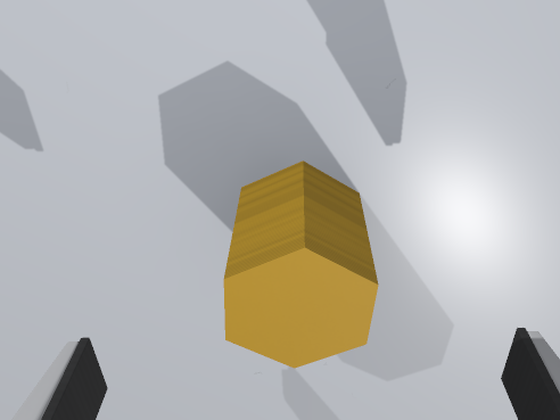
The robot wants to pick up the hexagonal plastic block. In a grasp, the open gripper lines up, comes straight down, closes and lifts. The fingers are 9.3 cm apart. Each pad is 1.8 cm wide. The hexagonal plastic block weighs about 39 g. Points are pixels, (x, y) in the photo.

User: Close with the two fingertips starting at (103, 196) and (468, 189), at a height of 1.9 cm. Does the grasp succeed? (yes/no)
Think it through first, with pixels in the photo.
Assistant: Way in: clear.
The fingers overlap it by 1.9 cm from their tips.
They meet a corner or a slope.
That's too steep for friction to hold.
Answer: no
